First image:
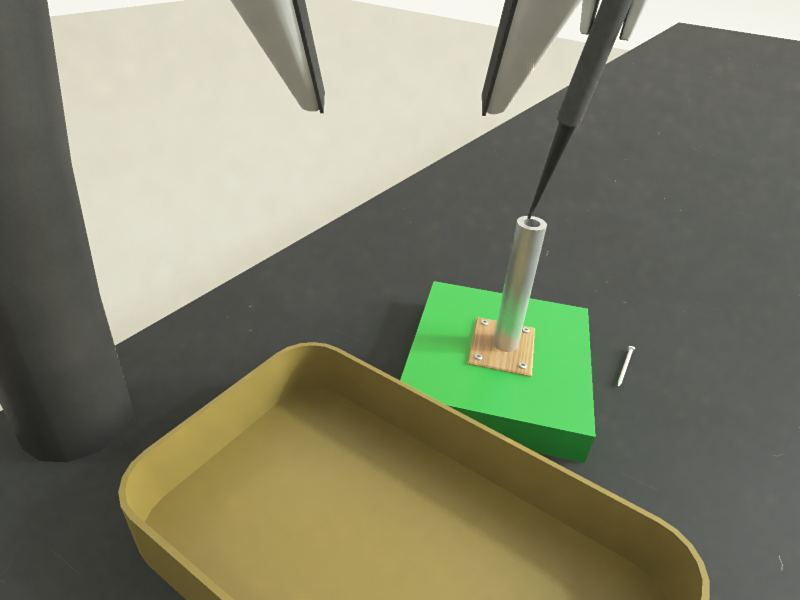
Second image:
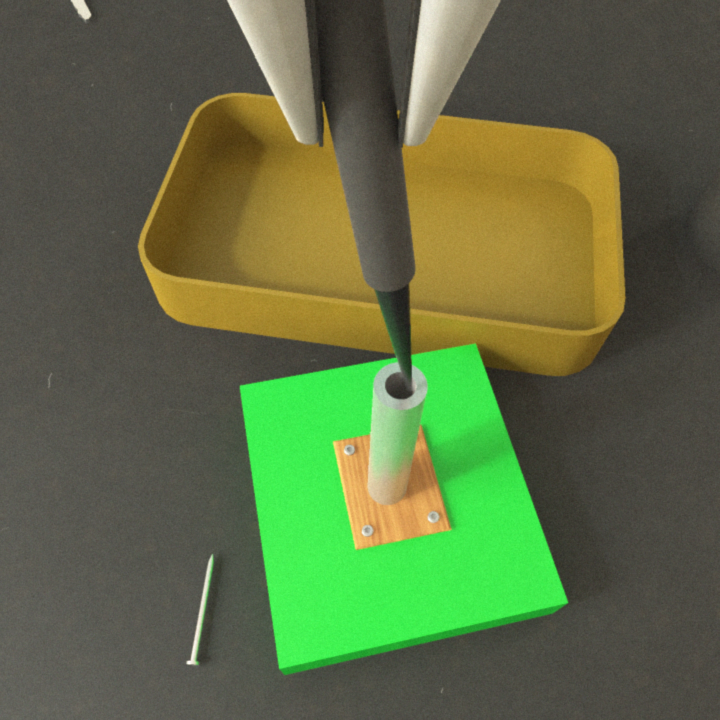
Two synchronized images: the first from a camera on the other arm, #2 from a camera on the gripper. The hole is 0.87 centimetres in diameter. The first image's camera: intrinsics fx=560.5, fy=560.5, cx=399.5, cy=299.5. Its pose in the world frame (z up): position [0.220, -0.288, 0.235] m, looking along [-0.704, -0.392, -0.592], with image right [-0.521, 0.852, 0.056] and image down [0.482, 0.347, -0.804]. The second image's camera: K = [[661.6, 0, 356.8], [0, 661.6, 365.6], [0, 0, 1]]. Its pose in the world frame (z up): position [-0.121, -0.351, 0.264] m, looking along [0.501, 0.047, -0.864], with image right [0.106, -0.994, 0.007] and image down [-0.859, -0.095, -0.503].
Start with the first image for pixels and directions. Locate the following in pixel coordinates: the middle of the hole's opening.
(531, 222)
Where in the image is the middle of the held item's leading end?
(528, 218)
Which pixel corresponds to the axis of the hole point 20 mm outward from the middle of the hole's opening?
(540, 186)
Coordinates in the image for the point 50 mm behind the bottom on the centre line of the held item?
(566, 125)
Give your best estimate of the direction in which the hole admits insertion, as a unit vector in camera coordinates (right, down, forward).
[-0.06, 0.80, 0.59]
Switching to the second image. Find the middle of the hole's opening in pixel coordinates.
(400, 385)
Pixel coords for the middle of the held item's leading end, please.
(409, 388)
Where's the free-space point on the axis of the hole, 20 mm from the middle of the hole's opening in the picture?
(405, 347)
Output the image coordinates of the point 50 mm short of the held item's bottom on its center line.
(390, 276)
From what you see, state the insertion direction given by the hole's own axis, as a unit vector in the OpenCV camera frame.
[-0.01, 0.50, 0.86]
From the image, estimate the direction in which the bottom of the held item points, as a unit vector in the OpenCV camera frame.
[0.15, 0.50, 0.85]
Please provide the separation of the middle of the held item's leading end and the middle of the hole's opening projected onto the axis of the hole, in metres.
0.0012 m
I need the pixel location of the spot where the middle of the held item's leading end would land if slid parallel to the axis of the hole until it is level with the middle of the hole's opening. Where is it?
(409, 390)
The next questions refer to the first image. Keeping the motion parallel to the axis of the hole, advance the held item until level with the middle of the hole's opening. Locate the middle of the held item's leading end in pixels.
(528, 220)
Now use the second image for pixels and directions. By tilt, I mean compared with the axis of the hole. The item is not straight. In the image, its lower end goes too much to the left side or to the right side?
right
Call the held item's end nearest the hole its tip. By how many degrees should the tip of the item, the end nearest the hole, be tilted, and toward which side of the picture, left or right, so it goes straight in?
8.9° to the left
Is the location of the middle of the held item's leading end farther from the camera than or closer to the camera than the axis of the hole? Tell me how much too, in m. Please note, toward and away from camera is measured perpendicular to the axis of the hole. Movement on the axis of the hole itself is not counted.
closer, 0.0012 m
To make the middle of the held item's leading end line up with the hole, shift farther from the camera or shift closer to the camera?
farther
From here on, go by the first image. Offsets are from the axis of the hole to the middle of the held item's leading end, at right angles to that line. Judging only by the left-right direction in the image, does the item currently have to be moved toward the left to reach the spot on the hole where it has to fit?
No
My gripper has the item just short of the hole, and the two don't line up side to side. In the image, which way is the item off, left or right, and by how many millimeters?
Left, 2.0 mm
